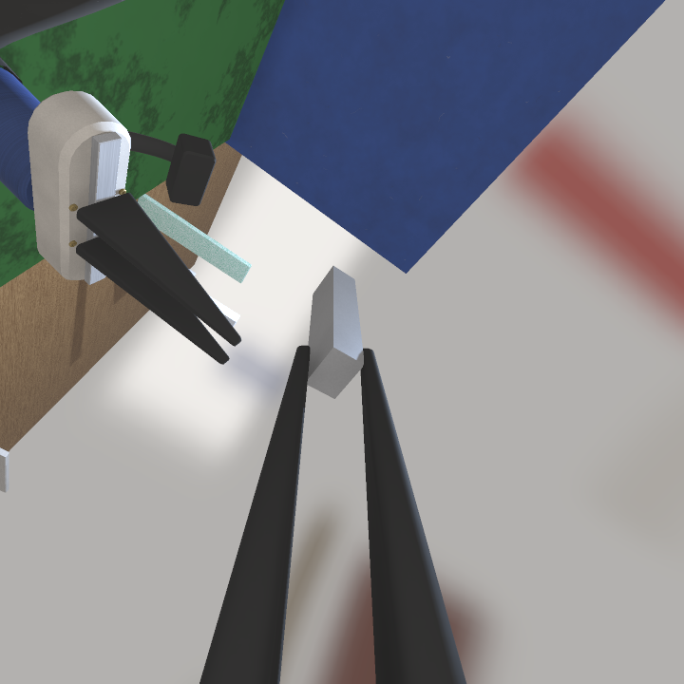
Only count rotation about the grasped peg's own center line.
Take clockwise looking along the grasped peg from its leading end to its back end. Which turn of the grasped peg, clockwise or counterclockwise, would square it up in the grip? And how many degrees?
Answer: 31.1° clockwise
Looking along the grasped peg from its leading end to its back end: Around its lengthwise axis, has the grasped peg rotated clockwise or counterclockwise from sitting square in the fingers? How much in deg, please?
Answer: 31.1° counterclockwise
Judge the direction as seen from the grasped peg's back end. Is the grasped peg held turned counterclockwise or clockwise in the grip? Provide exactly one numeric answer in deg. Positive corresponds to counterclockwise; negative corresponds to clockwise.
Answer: -31.1
